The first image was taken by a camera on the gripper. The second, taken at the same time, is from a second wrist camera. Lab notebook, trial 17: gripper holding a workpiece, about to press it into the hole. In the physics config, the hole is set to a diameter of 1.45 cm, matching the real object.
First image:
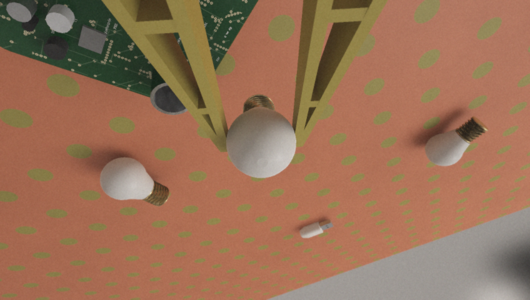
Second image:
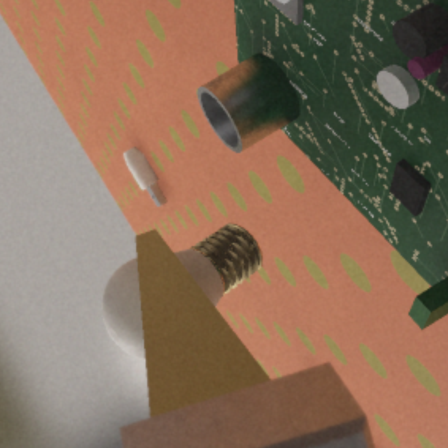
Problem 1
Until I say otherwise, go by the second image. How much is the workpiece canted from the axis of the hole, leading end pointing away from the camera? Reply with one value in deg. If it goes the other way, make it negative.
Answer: 20
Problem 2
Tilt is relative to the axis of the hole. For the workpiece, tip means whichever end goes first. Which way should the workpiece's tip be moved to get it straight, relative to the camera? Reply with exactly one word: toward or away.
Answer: toward
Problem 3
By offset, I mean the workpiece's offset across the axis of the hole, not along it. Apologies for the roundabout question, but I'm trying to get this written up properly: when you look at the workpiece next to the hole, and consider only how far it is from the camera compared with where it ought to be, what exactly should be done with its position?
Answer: Move it closer to the camera
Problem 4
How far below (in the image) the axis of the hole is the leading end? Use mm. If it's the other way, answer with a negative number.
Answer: 28
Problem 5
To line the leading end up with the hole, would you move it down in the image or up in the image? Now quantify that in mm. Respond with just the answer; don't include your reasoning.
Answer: Up, 28 mm
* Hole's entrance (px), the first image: [172, 99]
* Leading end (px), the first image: [258, 108]
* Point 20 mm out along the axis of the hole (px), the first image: [172, 134]
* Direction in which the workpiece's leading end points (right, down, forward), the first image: [-0.05, -0.54, 0.84]
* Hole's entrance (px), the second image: [219, 120]
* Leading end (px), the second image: [243, 246]
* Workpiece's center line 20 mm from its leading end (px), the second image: [183, 287]
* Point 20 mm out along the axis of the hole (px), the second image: [143, 165]
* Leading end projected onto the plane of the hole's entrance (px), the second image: [263, 234]
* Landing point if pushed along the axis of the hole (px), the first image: [256, 99]
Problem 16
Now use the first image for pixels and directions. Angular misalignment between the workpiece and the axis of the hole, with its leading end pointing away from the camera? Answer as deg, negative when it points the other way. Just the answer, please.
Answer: 18
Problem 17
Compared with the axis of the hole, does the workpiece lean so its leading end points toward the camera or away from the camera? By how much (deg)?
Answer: Away, 18°
